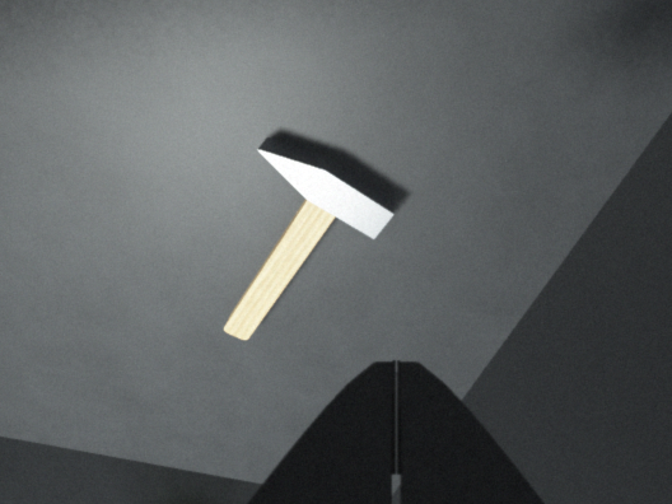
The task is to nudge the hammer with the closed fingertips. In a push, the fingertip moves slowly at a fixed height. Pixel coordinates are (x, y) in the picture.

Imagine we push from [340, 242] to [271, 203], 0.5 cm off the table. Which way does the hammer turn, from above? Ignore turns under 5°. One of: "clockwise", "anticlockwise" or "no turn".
clockwise

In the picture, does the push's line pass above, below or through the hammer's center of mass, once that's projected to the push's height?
Below it

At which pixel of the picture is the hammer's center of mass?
[331, 198]

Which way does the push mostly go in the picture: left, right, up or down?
left
